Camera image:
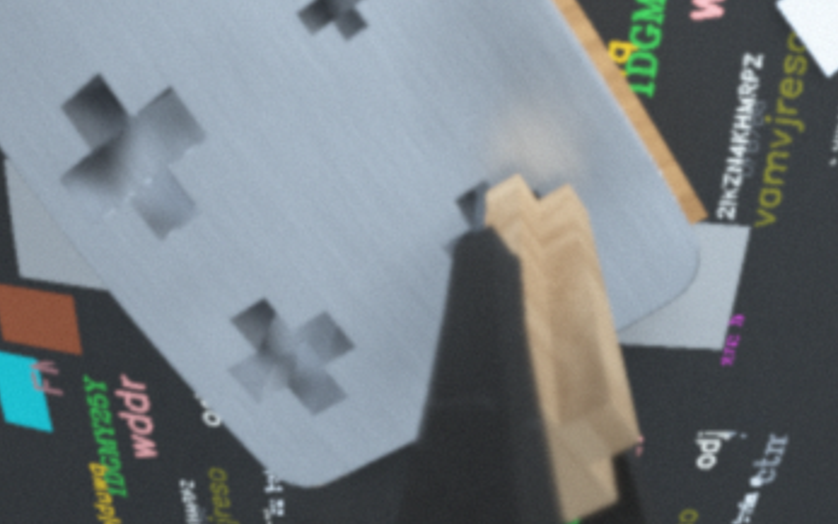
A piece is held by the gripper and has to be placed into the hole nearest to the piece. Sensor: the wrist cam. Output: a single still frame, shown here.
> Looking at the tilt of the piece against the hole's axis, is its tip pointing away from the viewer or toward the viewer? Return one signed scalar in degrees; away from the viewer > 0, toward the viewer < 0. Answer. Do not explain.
-1
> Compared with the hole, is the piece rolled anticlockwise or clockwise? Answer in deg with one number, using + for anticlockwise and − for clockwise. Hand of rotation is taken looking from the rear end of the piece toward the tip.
0
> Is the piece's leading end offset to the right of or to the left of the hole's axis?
right
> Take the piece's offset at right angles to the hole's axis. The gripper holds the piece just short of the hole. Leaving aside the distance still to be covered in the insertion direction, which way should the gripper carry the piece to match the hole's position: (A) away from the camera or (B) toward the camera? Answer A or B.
A
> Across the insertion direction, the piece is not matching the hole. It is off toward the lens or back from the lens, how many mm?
Toward the lens, 3.4 mm.
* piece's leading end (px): [531, 224]
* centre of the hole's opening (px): [500, 234]
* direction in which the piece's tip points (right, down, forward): [0.02, -0.35, 0.94]
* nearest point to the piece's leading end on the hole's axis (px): [500, 242]
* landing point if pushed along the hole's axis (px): [531, 217]
